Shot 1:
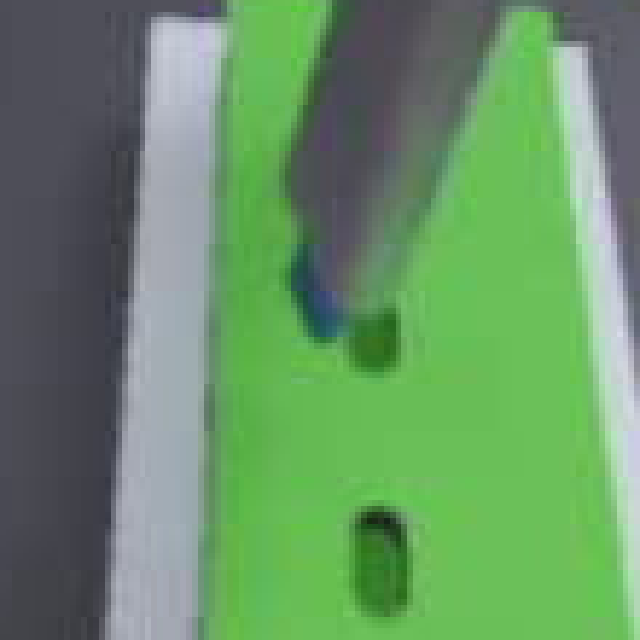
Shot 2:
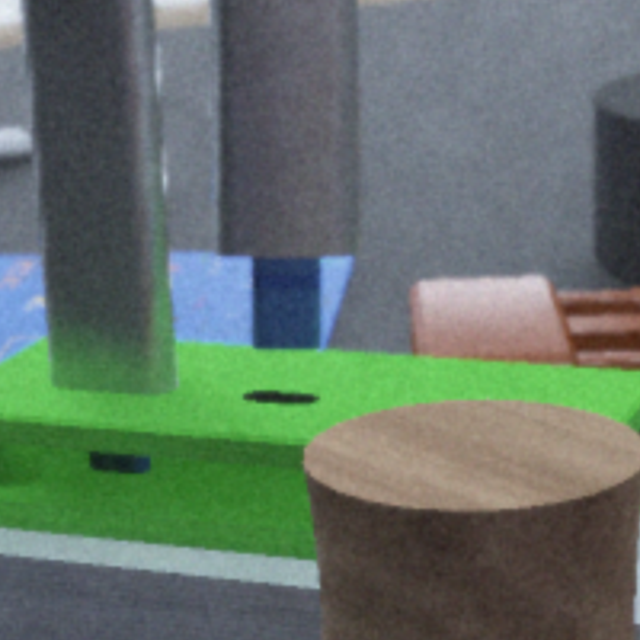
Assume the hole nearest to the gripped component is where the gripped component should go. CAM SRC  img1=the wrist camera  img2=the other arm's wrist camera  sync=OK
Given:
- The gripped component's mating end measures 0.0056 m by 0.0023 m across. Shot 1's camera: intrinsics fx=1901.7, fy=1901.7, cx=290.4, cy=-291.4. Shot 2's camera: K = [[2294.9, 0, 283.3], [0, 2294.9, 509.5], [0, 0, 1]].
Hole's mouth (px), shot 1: [371, 328]
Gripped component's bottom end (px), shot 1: [312, 307]
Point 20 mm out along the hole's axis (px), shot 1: [414, 123]
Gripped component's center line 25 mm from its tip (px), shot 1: [406, 28]
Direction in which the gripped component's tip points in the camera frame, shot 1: [-0.19, 0.77, 0.61]
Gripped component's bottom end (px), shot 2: [287, 347]
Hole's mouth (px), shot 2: [280, 397]
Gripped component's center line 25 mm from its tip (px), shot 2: [283, 25]
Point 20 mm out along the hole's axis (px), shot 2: [269, 156]
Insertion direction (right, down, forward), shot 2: [0.04, 0.94, 0.34]
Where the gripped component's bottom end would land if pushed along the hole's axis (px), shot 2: [290, 415]
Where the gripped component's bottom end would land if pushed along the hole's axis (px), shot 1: [303, 360]
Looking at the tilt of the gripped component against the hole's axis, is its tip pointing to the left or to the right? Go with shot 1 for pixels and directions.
Left
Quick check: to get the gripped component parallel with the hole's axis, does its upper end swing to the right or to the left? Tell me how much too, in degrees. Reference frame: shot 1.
Left, 5°
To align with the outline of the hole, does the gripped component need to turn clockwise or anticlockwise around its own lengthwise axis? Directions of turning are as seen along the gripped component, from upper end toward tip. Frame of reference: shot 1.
Clockwise
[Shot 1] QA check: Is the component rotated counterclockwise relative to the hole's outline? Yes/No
Yes
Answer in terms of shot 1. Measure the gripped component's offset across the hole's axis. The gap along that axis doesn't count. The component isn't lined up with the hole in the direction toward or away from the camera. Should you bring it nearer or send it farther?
Farther
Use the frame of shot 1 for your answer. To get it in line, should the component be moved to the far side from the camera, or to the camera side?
To the far side from the camera, 3.3 mm.
